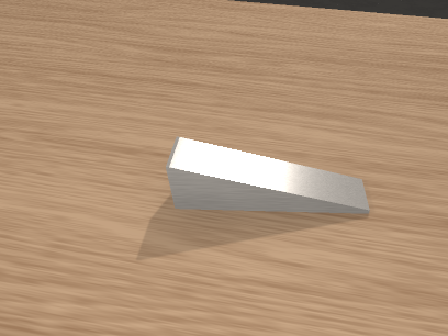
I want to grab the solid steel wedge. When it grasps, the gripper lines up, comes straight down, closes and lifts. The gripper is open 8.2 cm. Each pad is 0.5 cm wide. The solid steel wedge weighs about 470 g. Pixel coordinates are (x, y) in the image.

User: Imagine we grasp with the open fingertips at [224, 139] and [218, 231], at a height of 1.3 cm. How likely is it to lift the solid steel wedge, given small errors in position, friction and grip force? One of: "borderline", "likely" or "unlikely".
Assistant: likely
